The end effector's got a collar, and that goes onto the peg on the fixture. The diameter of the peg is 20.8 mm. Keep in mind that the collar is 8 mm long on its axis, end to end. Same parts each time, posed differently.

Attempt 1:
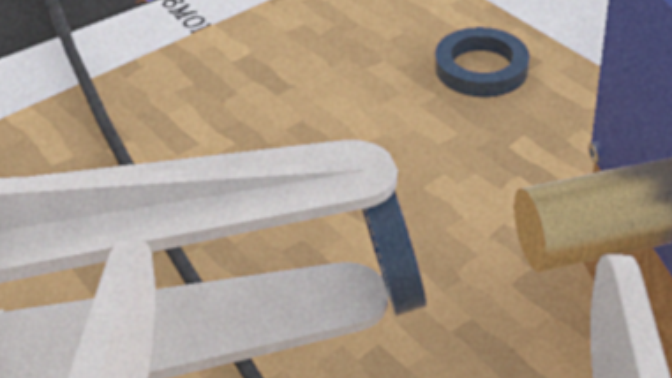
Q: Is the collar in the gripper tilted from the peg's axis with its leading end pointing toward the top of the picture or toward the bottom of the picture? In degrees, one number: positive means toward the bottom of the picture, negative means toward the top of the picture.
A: -5

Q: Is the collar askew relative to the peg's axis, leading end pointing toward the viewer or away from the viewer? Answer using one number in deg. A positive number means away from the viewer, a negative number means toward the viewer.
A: -9

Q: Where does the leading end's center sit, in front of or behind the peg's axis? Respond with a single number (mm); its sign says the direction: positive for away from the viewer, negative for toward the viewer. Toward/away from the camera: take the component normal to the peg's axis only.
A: 2.8
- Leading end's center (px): (403, 229)
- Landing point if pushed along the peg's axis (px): (519, 205)

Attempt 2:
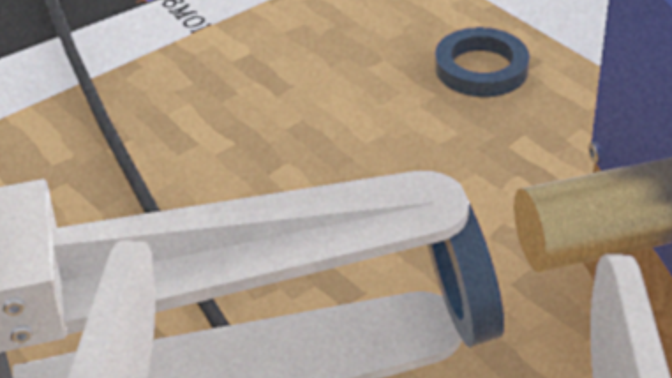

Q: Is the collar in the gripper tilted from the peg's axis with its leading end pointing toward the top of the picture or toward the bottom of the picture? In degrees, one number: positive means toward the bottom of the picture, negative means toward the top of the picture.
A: -4

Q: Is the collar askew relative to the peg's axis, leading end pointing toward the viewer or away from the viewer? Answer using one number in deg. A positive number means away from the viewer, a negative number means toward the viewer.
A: -5
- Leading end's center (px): (476, 259)
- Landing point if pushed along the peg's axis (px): (533, 247)
